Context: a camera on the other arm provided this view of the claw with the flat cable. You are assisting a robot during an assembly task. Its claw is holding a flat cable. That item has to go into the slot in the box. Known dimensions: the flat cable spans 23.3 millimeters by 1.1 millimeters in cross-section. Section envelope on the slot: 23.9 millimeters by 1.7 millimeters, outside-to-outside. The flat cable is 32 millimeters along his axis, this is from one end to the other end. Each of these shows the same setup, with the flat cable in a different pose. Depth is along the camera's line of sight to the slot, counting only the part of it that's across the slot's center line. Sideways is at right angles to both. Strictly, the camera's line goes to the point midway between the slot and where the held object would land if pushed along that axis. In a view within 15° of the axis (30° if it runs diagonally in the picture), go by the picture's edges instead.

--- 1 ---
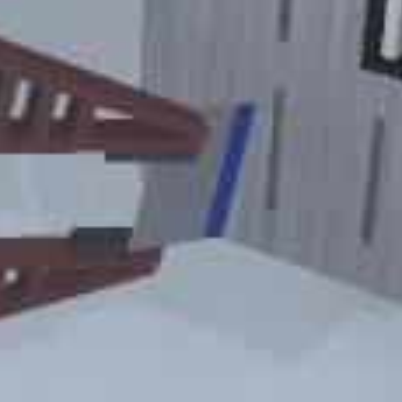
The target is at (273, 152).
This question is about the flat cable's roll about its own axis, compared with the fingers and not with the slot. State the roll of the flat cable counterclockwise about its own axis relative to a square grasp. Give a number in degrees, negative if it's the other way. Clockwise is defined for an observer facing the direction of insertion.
17
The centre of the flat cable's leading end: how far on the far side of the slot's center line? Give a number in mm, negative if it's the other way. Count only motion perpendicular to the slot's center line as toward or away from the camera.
-0.1
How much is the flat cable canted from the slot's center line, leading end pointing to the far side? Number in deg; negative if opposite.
15
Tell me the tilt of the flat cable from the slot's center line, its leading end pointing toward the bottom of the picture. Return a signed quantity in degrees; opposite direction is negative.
13
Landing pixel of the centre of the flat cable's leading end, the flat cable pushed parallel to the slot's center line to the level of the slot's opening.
(273, 151)

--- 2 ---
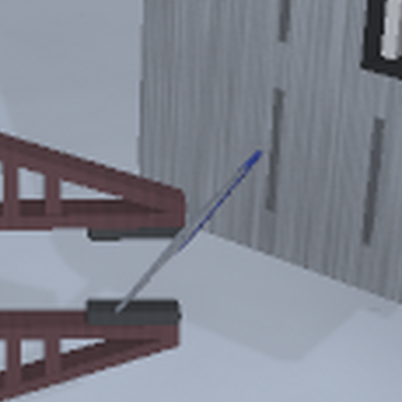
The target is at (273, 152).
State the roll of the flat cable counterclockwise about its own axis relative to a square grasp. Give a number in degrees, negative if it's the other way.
-31
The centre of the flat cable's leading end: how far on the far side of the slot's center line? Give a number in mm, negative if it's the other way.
4.4
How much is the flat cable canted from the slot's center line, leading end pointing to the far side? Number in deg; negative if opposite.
6
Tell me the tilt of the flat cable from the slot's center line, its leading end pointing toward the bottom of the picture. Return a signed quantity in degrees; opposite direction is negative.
-6
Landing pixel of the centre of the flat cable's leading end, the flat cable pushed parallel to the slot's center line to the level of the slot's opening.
(260, 167)

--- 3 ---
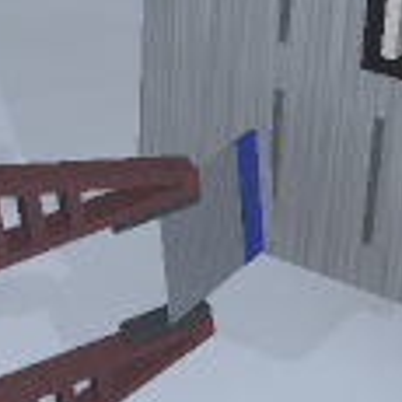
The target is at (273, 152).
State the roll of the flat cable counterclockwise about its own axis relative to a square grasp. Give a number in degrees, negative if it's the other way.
7
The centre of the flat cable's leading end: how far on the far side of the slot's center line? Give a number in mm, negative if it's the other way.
3.2
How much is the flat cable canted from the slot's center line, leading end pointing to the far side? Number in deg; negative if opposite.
-1
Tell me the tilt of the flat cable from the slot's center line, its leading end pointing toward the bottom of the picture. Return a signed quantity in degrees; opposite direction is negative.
-2
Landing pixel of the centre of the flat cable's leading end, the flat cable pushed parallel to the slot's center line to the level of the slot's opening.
(274, 177)

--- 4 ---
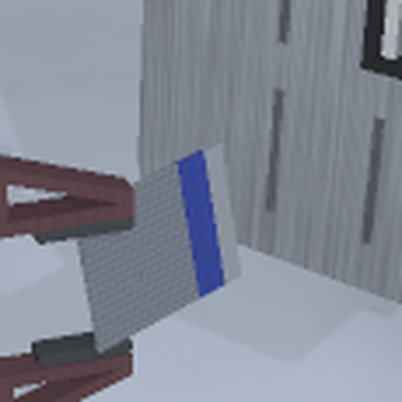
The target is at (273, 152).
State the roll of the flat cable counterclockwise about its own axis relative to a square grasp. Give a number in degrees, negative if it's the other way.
14
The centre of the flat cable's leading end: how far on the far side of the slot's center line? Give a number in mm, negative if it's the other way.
-3.9
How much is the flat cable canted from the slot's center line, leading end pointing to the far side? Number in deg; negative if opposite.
-7
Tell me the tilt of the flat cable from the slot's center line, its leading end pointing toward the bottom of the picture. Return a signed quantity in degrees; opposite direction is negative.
6
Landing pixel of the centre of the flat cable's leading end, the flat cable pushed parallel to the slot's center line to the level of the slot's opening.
(301, 158)

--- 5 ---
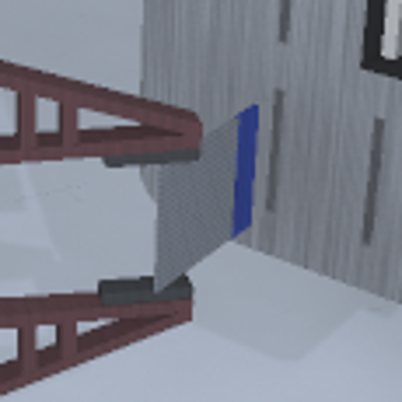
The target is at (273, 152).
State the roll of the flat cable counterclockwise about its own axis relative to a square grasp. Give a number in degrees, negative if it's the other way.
0
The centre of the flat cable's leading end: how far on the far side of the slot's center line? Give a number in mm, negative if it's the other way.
0.1
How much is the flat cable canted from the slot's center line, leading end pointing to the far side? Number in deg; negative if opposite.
0
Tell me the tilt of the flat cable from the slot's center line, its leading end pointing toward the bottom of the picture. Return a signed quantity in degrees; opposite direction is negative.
0
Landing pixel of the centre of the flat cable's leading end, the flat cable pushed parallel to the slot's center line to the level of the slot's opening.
(272, 151)

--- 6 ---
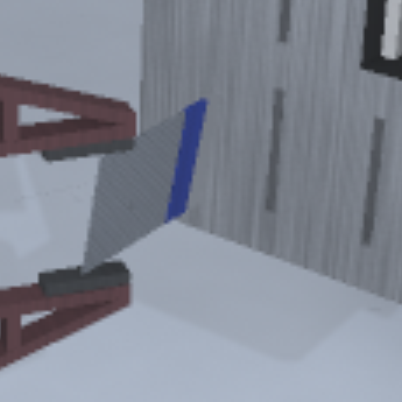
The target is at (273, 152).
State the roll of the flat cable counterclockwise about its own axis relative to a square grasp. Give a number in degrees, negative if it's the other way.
-8
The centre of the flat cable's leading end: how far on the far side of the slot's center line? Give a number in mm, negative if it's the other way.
6.9
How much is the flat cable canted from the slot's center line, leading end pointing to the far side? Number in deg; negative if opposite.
-1
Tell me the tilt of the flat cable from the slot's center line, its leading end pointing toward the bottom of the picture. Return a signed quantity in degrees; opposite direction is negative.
1
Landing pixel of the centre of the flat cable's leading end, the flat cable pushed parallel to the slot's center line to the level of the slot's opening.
(224, 137)
